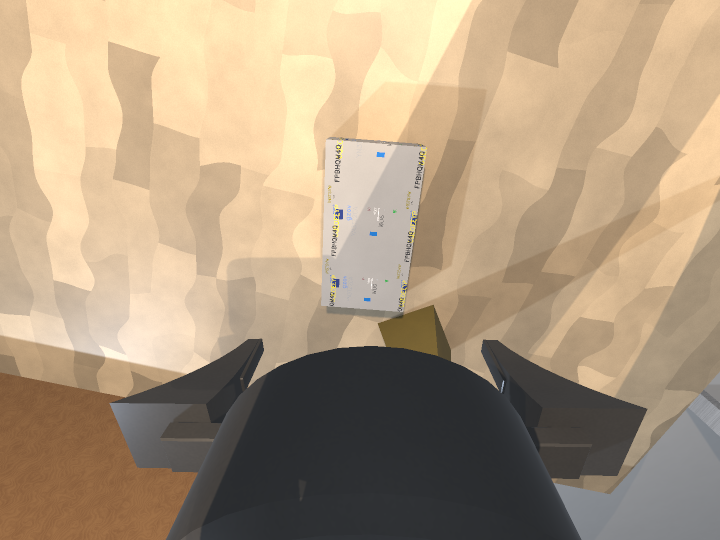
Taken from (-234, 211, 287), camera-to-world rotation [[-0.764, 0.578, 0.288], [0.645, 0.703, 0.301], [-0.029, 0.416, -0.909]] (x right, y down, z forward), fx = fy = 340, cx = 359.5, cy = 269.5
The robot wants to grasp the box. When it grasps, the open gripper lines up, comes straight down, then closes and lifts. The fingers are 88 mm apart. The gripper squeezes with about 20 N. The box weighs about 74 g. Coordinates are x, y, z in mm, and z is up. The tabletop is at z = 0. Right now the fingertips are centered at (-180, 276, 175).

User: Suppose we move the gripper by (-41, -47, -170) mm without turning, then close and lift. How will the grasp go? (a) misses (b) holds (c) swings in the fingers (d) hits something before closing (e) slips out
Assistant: b
